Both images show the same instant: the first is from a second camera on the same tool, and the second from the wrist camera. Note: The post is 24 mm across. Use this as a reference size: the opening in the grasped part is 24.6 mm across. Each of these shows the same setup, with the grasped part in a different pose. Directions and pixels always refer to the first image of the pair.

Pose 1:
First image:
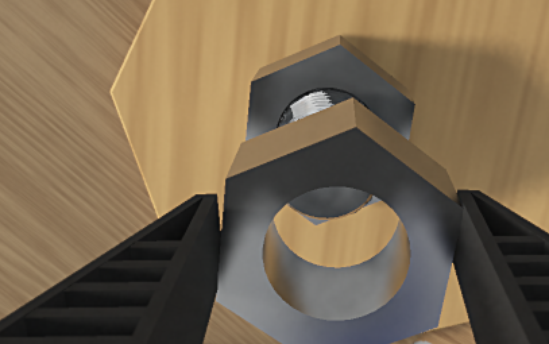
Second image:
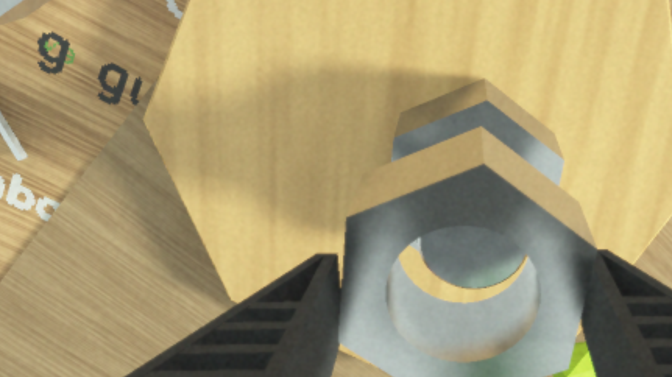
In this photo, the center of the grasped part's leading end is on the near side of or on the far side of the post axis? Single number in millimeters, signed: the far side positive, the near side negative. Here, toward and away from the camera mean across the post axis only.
4.8
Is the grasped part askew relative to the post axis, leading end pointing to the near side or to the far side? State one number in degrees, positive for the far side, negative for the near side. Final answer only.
-1.6
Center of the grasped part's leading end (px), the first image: [336, 210]
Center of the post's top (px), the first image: [325, 168]

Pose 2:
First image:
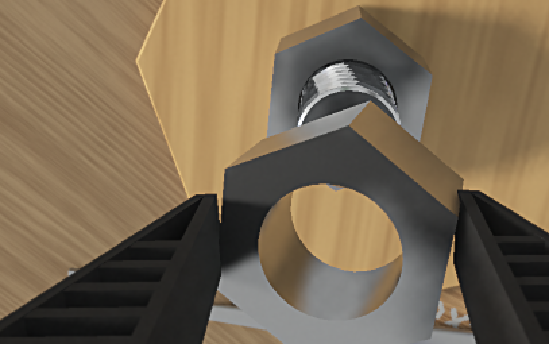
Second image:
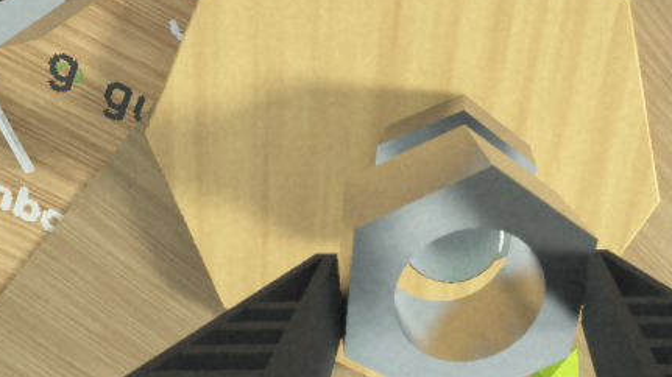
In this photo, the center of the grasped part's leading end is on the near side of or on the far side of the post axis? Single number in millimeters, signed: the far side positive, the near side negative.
7.4
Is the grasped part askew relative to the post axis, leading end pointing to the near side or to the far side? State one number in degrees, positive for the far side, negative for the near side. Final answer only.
4.8
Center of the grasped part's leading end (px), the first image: [352, 213]
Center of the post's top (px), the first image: [349, 139]

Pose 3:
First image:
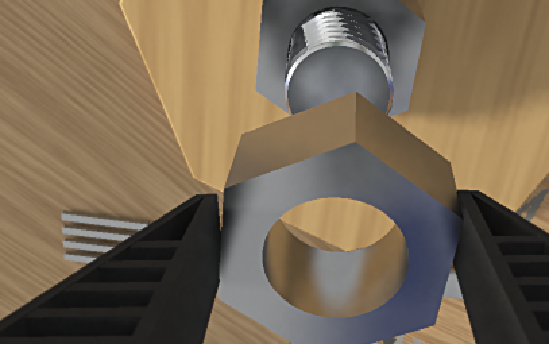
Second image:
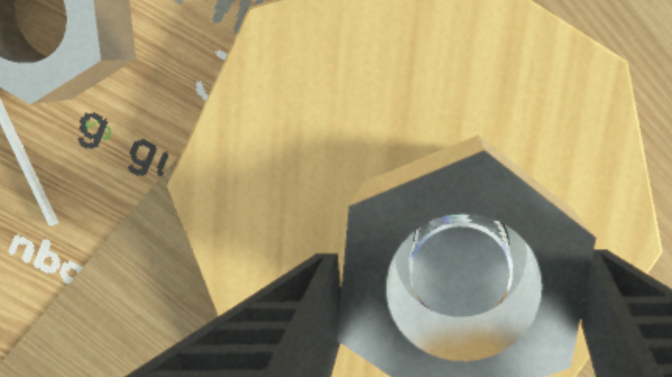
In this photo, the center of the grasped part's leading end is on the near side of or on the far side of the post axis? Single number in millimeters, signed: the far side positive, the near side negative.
11.2
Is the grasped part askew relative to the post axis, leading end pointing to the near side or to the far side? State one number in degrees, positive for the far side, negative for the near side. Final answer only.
0.1
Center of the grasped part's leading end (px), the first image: [338, 199]
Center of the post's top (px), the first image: [338, 95]
